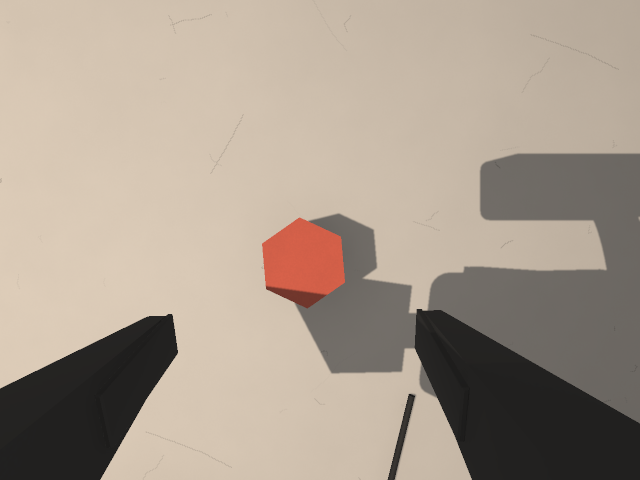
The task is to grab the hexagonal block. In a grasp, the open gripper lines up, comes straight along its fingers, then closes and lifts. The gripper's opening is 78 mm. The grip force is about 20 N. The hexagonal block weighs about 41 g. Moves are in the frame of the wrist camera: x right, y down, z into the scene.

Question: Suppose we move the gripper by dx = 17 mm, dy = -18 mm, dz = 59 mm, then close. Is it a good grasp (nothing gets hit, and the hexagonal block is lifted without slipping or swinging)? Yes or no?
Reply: Yes
